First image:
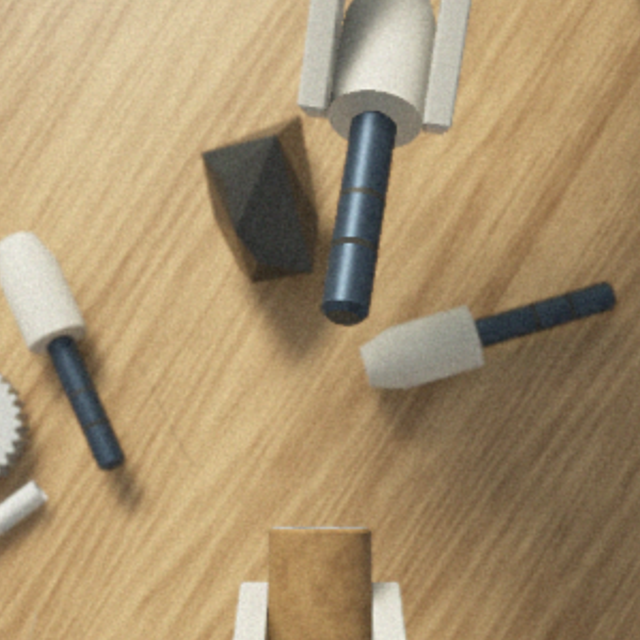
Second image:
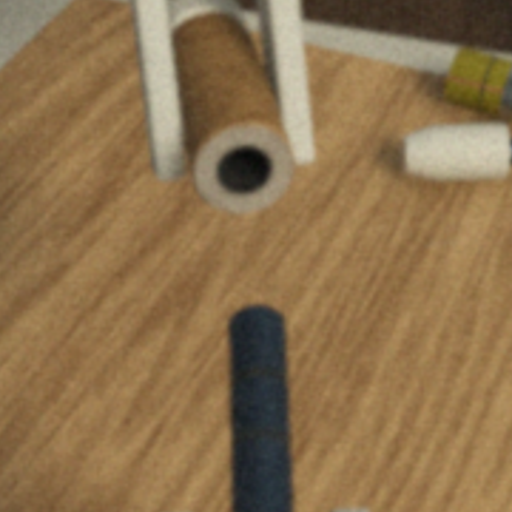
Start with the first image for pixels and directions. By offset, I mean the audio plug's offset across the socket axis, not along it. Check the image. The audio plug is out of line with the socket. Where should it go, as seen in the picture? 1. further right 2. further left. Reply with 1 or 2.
2

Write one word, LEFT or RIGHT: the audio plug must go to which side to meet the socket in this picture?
LEFT

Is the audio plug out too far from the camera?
Yes

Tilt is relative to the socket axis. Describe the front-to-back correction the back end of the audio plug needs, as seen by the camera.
Leaning toward the camera

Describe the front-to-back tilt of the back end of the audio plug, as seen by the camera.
Leaning away from the camera

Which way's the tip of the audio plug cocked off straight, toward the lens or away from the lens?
Toward

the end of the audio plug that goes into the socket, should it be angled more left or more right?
right

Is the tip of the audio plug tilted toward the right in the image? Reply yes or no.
no

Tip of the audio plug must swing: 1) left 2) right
2
